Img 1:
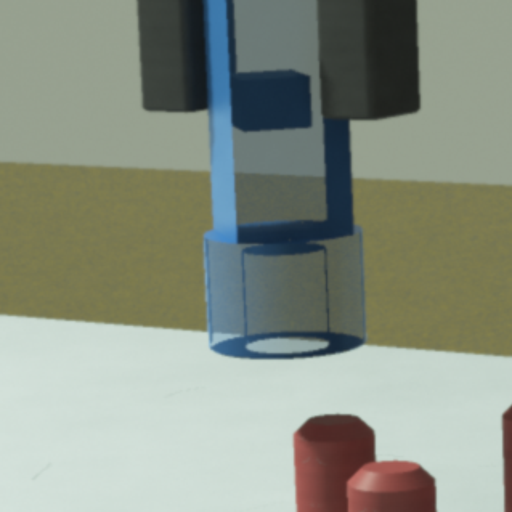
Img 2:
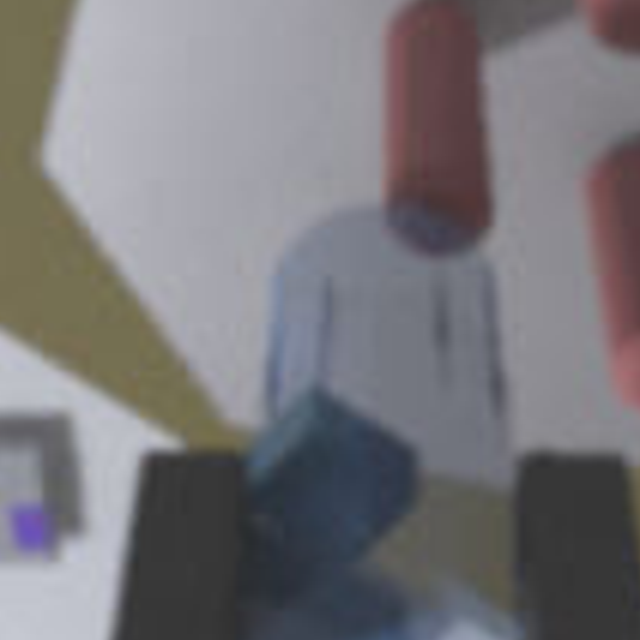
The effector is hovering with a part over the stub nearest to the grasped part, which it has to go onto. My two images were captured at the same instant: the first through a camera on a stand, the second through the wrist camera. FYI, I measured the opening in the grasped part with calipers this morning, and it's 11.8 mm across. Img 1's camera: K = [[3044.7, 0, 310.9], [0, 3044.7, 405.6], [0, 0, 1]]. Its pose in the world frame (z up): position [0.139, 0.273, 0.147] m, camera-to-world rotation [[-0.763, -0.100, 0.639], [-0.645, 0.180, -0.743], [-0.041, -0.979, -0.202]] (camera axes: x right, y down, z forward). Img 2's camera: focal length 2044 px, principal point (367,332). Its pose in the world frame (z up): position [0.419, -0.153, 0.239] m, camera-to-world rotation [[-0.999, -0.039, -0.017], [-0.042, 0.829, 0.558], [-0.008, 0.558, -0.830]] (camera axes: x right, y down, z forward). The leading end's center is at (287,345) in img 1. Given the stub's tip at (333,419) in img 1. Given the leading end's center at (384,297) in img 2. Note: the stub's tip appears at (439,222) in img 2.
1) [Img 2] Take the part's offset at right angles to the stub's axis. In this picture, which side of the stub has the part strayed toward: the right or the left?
It has strayed toward the left.
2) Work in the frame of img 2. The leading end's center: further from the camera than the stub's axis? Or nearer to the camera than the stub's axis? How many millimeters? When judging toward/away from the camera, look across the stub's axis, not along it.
2 mm further
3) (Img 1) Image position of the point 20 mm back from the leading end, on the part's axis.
(281,203)
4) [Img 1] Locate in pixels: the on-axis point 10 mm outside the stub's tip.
(330,349)
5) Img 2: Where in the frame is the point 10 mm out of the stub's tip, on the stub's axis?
(442,273)
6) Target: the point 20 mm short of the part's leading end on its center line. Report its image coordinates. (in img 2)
(384,415)
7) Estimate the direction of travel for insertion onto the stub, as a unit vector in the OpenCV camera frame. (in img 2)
[0.01, -0.56, 0.83]
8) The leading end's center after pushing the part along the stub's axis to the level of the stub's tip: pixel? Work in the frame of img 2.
(384,241)
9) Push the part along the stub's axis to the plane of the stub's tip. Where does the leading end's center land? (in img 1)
(291,418)
